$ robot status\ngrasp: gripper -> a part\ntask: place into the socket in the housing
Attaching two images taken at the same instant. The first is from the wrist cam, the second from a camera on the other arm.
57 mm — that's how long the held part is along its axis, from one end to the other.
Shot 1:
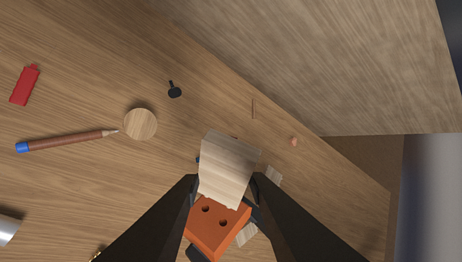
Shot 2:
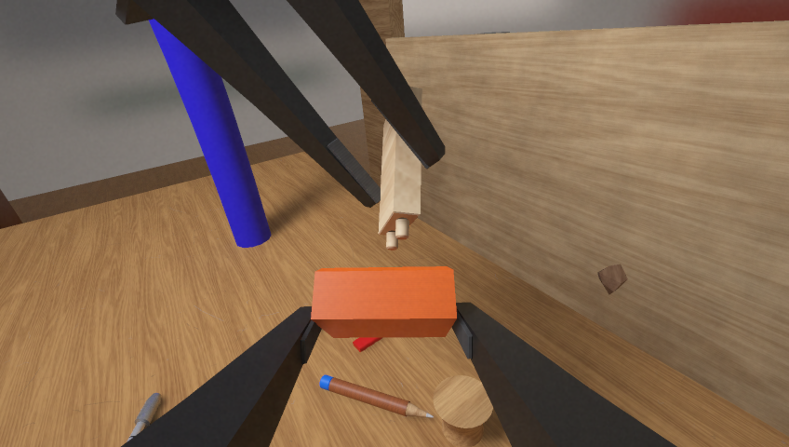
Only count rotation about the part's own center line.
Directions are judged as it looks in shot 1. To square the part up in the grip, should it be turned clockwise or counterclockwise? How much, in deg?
Counterclockwise, 26 degrees
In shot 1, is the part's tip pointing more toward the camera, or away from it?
Away
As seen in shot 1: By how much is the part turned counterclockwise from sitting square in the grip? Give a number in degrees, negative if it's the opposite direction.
-26
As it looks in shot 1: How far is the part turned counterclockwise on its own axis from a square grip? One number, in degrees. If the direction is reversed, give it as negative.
-26
